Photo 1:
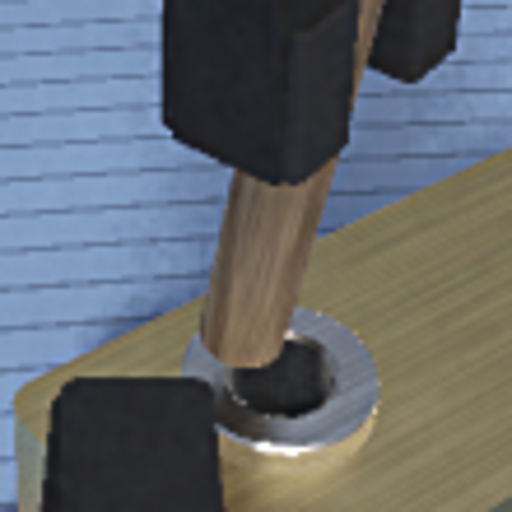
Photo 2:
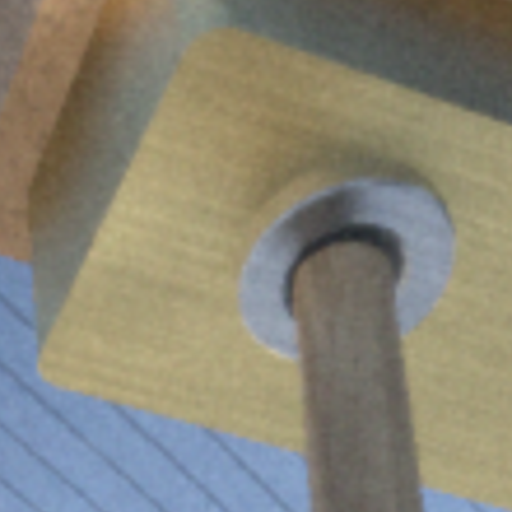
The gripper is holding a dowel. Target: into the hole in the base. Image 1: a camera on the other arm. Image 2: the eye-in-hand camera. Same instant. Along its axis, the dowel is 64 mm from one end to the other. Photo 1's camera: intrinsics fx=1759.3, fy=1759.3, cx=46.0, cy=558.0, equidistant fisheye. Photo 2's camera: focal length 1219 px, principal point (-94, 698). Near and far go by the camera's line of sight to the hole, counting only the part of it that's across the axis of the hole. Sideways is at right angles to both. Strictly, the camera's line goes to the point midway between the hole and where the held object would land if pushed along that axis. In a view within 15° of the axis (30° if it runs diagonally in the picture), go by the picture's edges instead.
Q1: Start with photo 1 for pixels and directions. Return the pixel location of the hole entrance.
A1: (282, 373)

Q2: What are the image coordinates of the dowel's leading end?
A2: (240, 338)

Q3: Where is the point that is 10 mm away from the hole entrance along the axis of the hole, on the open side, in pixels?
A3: (290, 306)

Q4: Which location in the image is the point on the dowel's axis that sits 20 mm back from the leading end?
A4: (271, 216)

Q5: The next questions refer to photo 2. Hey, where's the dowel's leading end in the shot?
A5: (340, 272)

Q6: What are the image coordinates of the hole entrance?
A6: (346, 280)

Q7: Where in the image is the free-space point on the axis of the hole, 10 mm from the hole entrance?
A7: (367, 342)

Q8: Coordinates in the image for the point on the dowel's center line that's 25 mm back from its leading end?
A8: (363, 480)

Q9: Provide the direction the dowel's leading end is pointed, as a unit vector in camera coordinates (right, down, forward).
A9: [0.09, -0.87, 0.48]

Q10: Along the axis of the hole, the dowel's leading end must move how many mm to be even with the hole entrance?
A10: 4.8 mm

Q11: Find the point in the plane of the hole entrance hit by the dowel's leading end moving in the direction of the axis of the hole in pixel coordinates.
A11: (330, 244)

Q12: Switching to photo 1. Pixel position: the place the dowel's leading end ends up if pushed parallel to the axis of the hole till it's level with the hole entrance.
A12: (237, 370)

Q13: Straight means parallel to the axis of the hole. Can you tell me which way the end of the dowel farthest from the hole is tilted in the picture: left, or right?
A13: Right

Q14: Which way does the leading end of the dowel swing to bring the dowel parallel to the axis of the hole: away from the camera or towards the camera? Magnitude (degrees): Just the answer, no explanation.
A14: Towards, 7.9 degrees

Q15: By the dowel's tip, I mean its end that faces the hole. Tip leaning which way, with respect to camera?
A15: Away from the camera.

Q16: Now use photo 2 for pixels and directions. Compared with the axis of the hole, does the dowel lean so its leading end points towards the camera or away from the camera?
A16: Towards

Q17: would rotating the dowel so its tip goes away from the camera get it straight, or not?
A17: yes
